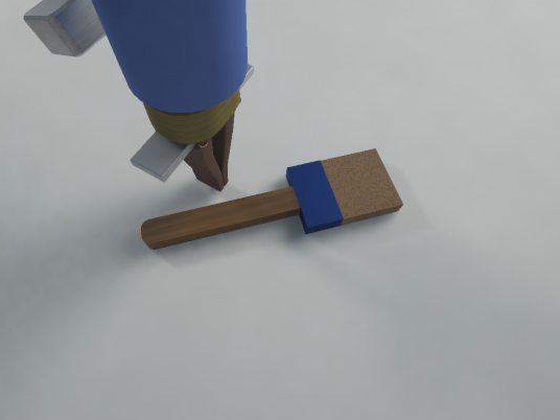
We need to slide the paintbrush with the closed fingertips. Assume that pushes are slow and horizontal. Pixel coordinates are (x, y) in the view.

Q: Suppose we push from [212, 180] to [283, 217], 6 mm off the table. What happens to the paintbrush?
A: It slides, and turns counterclockwise by about 25° (seen from above).
